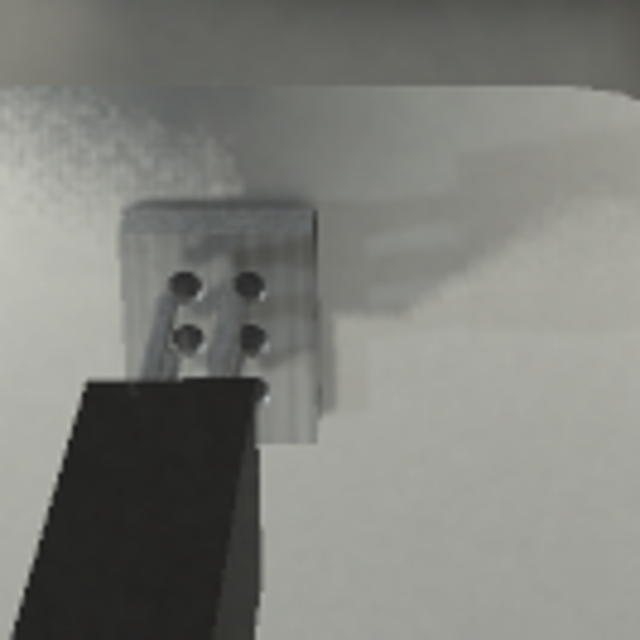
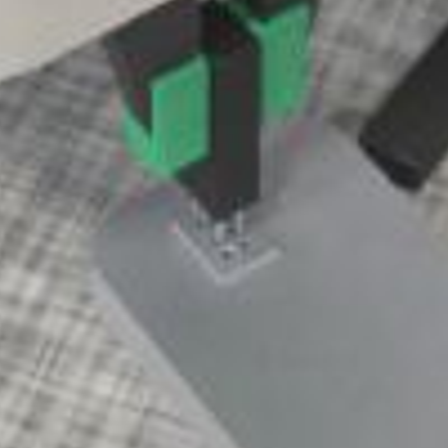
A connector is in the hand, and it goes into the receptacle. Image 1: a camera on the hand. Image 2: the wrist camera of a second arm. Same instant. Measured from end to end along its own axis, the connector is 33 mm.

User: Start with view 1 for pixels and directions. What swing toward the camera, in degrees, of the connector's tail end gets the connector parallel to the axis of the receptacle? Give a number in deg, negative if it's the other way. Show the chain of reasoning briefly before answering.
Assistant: If it were straight, the connector would be seen about 44° from end-on
It's seen about 42° from end-on
Its tail end leans 44 - 42 = 2° toward the camera, so its tip points away from the camera
=> -2
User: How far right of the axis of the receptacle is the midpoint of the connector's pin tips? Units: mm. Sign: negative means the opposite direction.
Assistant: -0.6
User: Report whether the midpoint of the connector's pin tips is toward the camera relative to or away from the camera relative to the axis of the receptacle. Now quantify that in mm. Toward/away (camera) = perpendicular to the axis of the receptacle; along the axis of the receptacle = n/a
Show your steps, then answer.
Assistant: View 1: tip at (201, 359), receptacle at (219, 341)
View 2: tip at (217, 220), receptacle at (224, 233)
Let g be the gap along the axis, d the offset away from view 1's camera, and s the offset to the right in view 1
s ≈ -0.6 mm
In view 1 it looks 0.7 mm out along the axis: 0.69 g + 0.72 d = 0.7
In view 2 it looks 1.6 mm out along the axis: 0.58 g - 0.74 d + 0.33 s = 1.6
Solving: g = 2.0 mm, d = -0.9 mm
=> Toward, 0.9 mm
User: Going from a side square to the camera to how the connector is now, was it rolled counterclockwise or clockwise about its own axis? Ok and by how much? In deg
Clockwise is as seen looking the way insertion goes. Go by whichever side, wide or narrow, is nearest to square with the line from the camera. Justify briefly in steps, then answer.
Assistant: Across its tip, its midline runs from (160, 359) to (242, 359)
Square to the camera, that would run from (161, 352) to (241, 366)
So it's rolled about 12° counterclockwise
=> Counterclockwise, 12°
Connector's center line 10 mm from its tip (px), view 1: (154, 583)
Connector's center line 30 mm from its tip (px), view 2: (215, 46)
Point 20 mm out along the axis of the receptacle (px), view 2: (226, 127)
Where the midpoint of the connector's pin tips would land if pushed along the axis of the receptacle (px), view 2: (216, 229)
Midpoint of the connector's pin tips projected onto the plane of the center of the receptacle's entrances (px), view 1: (209, 321)
